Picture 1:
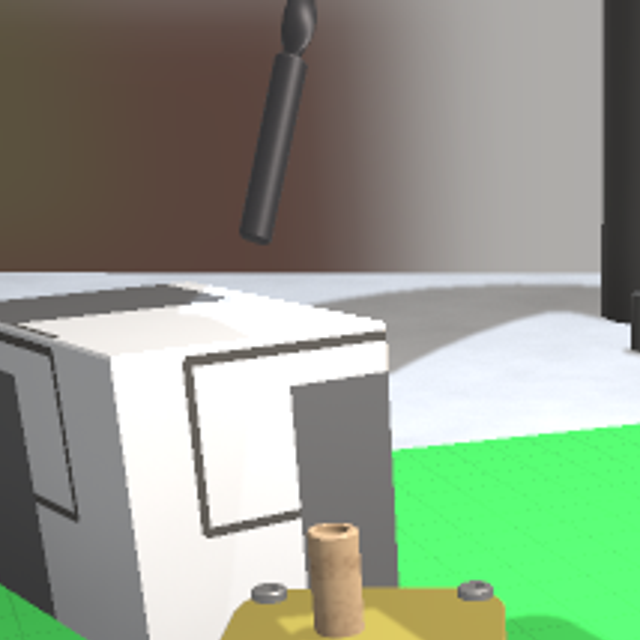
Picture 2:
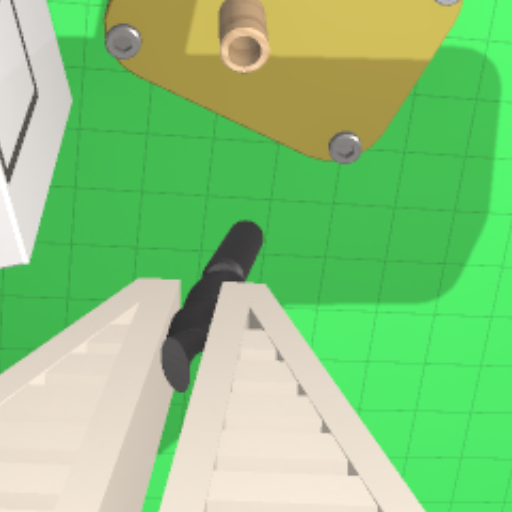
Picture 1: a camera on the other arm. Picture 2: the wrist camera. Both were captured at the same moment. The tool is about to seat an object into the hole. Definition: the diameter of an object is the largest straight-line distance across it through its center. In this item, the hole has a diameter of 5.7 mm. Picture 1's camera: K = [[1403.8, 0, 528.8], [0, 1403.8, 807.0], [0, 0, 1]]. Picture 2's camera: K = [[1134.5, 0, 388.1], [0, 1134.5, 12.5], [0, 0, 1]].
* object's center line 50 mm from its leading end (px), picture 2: [189, 340]
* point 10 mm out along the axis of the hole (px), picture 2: [246, 75]
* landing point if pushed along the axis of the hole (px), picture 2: [238, 97]

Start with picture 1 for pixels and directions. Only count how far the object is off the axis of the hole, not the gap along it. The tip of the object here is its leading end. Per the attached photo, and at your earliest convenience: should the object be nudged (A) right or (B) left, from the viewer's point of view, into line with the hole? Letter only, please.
A

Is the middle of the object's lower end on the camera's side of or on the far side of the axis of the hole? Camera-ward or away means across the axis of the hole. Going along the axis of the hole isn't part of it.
camera's side
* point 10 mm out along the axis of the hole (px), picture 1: [327, 469]
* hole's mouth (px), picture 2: [244, 51]
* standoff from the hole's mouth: 45 mm
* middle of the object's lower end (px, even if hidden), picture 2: [246, 237]
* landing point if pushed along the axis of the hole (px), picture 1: [281, 535]

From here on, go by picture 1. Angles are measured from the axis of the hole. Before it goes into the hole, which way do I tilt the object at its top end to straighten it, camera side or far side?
Camera side

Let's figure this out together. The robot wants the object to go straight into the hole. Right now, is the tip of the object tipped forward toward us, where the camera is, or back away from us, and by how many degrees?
Forward toward us, 15.0 degrees.
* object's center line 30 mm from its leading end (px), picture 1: [297, 28]
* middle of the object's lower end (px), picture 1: [254, 241]
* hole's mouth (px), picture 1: [332, 529]
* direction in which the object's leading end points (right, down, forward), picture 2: [-0.02, 0.01, 1.00]
